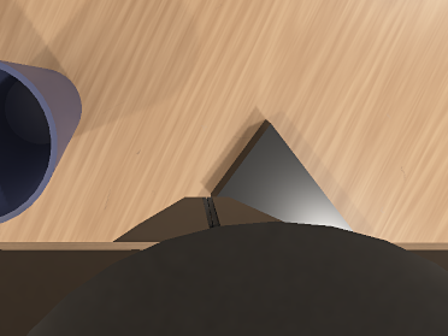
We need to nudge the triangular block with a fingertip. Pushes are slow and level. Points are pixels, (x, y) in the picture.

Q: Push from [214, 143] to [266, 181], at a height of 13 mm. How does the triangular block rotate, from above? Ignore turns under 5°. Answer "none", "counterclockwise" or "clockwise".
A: none
